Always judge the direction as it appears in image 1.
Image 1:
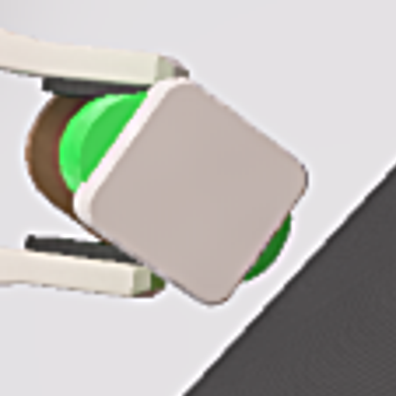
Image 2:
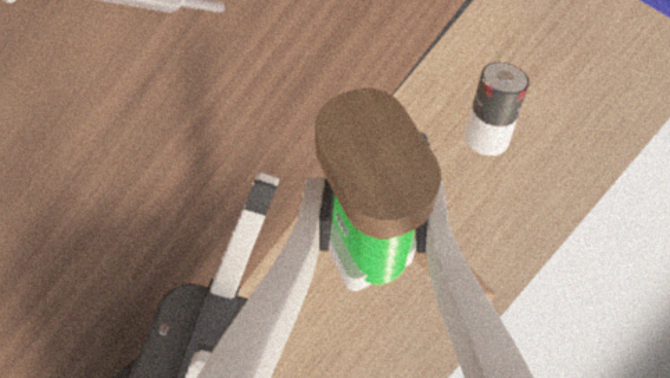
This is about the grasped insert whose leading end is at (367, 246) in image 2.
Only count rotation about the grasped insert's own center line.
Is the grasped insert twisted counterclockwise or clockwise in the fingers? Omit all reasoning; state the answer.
clockwise

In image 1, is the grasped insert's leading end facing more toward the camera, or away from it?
toward
